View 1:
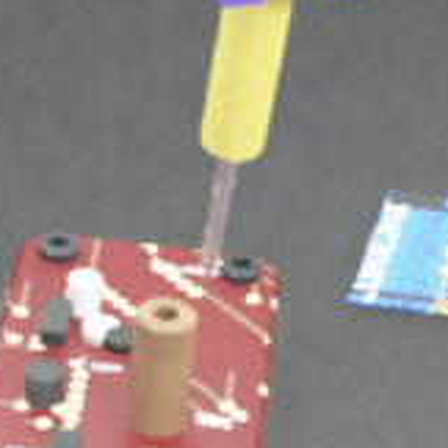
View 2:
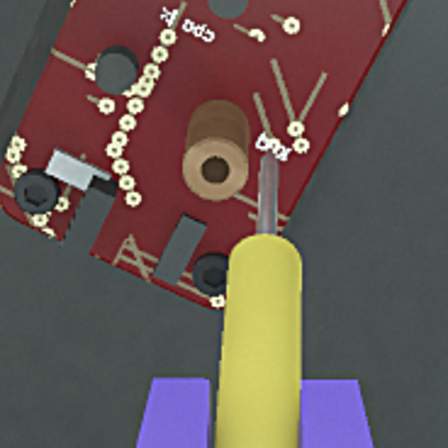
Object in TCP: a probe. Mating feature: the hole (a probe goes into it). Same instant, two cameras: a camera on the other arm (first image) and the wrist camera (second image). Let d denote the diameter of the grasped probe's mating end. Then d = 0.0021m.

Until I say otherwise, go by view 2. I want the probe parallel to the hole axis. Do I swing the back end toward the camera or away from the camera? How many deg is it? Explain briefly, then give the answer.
Leading end at [270, 148]
50 mm back along its center line: [257, 435]
If it were straight, that would be at [274, 333]
The difference has a component of 107.8 px away from the camera
At about 10.5 px/mm, that's 107.8 / 10.5 = 10.3 mm
Its back end leans asin(10.3 / 50) = 12° that way, so its leading end points toward the camera
Answer: 12° toward
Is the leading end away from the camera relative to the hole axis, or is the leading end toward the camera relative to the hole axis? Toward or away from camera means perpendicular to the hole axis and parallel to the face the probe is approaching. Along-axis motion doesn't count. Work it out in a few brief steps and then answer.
View 2: leading end at [270, 148], hole at [215, 170]
View 1: leading end at [205, 280], hole at [166, 313]
Let g be the gap along the axis, d the offset away from view 2's camera, and s the offset to the right in view 2
s ≈ 6.3 mm
In view 2 it looks -3.0 mm out along the axis: 0.32 g + 0.95 d - 0.06 s = -3.0
In view 1 it looks 4.5 mm out along the axis: 0.83 g - 0.52 d + 0.21 s = 4.5
Solving: g = 1.7 mm, d = -3.3 mm
Answer: Toward
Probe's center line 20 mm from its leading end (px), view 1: [227, 162]
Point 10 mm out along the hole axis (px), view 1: [172, 245]
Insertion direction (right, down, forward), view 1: [-0.09, 0.80, 0.59]
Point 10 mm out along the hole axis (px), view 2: [212, 199]
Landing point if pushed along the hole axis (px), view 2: [270, 143]
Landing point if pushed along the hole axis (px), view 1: [204, 292]
